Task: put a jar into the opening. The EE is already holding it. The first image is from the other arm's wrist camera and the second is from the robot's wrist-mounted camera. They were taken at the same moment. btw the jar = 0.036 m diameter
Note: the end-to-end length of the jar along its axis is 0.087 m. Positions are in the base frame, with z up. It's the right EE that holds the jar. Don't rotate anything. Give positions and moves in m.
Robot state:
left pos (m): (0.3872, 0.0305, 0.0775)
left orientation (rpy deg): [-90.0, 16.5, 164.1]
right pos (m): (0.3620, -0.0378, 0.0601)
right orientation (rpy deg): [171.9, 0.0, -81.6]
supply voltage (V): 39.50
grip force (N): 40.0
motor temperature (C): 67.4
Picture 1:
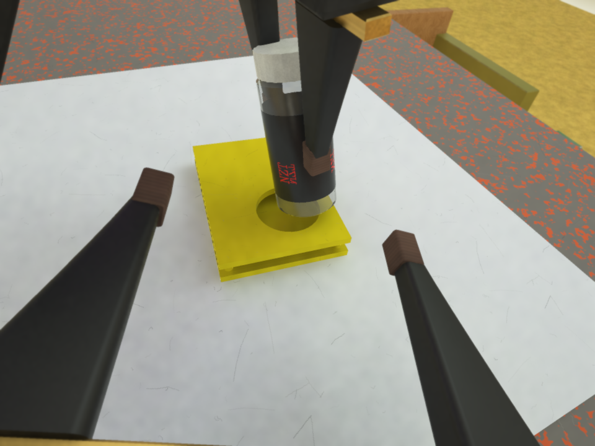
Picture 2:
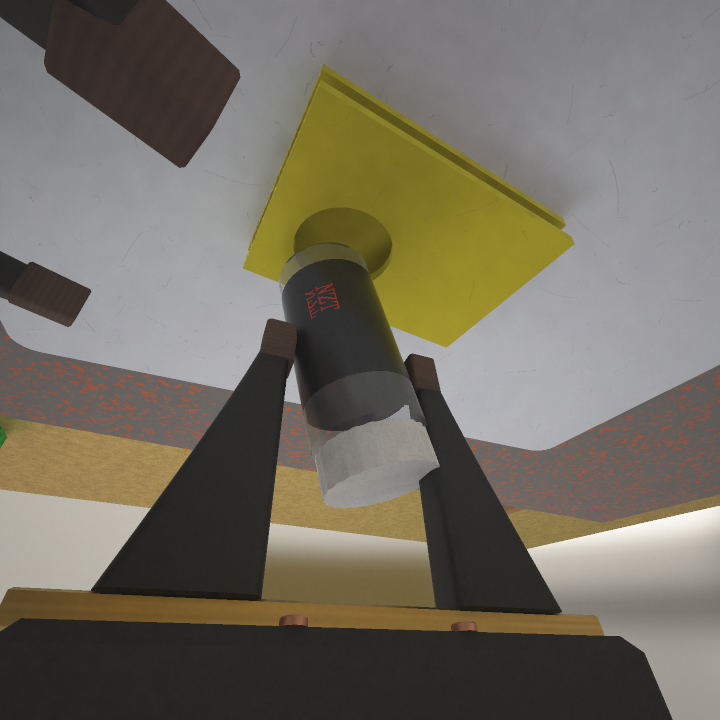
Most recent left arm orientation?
[-90.0, 16.5, 164.1]

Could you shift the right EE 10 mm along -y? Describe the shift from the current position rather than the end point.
(0.0000, -0.0100, 0.0000)
